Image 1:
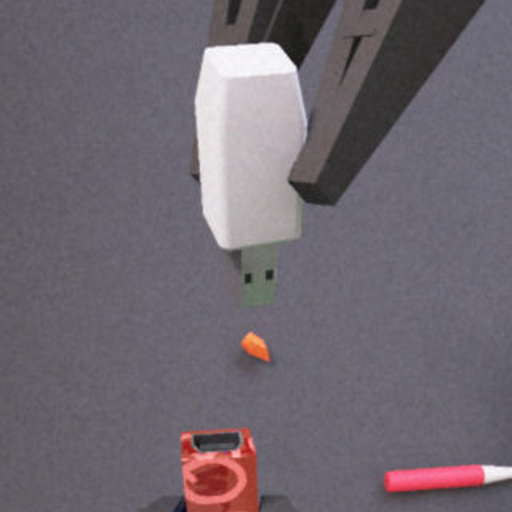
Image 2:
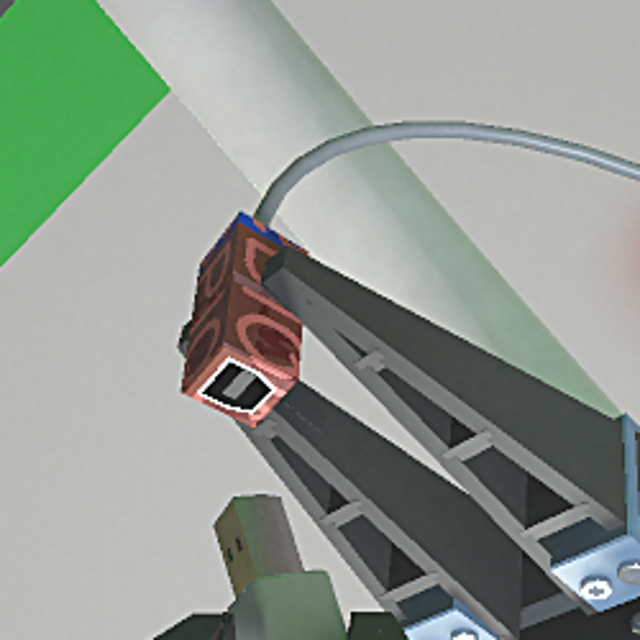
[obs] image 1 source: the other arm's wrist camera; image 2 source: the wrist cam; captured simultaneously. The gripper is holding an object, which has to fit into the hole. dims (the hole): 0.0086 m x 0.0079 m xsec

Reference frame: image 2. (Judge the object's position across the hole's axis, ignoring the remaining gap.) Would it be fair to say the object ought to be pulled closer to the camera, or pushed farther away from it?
pushed
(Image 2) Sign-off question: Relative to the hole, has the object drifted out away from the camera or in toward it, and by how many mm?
In toward the camera, 7 mm
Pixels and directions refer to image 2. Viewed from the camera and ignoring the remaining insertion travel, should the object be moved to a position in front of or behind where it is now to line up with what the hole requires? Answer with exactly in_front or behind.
behind
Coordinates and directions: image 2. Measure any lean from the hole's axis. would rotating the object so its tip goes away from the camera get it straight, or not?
yes
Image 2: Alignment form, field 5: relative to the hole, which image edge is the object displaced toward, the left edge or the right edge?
Right edge
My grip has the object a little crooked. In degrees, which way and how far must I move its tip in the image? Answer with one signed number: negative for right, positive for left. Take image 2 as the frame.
-22°
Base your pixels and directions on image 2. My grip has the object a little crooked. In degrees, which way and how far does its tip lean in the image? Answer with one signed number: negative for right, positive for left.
22°
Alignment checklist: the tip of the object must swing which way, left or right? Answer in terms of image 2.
right
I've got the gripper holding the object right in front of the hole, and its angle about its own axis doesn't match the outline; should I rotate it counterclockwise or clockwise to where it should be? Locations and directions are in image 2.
Rotate it 11° clockwise.
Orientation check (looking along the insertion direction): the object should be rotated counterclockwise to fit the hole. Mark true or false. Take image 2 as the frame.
False
